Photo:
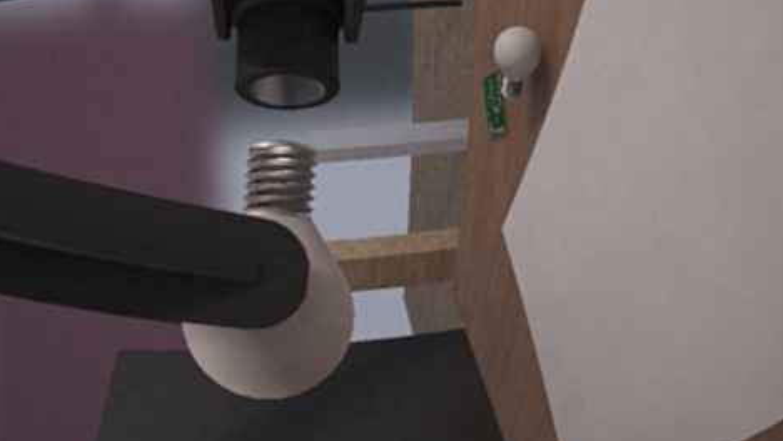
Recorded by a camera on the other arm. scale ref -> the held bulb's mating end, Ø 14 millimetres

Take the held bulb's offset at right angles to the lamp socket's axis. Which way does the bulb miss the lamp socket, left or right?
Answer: left
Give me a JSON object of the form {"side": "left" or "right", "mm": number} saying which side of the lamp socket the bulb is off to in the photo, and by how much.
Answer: {"side": "left", "mm": 1}
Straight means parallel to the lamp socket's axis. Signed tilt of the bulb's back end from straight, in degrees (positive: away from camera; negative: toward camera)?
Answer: +6°
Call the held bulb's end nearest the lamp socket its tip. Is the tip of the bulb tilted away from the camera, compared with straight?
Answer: No
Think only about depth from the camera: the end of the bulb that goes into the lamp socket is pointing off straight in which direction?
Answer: Toward the camera
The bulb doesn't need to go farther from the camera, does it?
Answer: No, it doesn't.
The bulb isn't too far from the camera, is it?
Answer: Yes, it is.
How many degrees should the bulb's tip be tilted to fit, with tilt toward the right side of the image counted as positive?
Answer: -4°
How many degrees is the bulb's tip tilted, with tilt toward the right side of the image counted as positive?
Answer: 4°
